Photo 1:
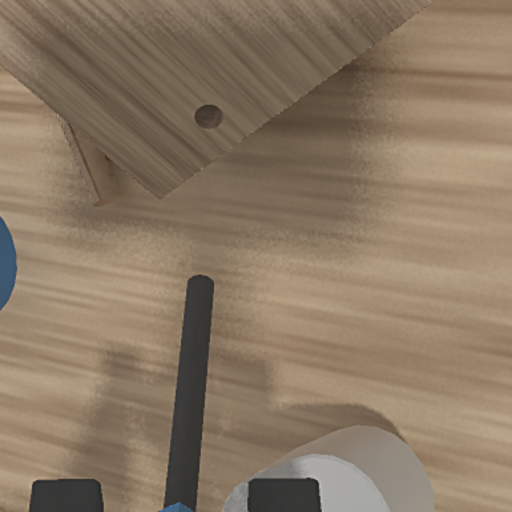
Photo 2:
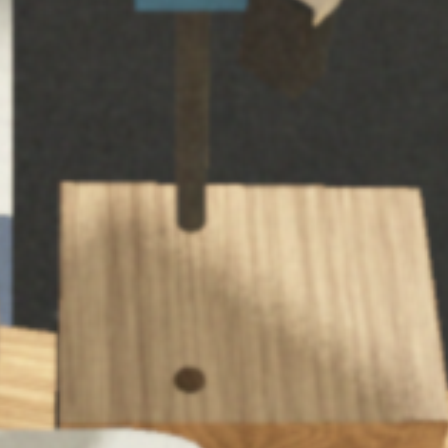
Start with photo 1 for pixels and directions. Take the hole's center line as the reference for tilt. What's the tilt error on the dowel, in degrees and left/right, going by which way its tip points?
2.4° right
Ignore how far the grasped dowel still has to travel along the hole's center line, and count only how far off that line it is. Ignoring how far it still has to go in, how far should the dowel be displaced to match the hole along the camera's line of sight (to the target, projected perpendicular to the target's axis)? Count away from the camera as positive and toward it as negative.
-3 mm
